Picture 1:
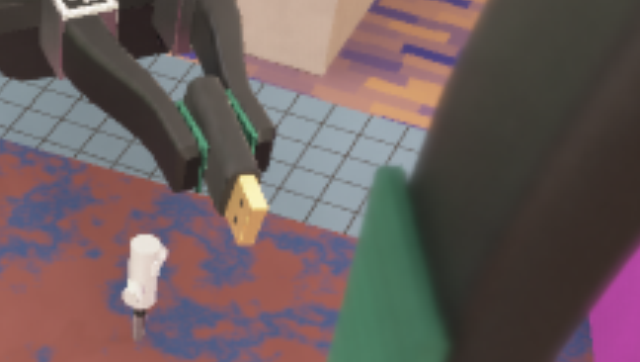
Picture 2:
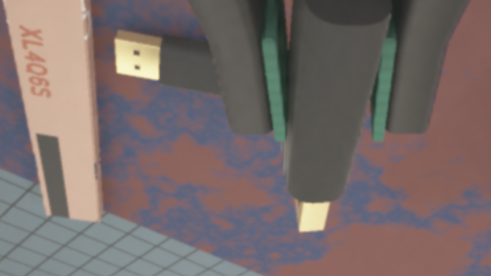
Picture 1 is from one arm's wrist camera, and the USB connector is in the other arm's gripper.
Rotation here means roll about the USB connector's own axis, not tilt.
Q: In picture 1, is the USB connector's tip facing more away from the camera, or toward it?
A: Toward
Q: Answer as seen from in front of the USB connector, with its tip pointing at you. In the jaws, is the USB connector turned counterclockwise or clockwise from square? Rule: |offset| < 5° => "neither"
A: Clockwise
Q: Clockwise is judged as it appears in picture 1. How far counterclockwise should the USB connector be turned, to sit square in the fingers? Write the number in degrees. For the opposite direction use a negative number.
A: +9
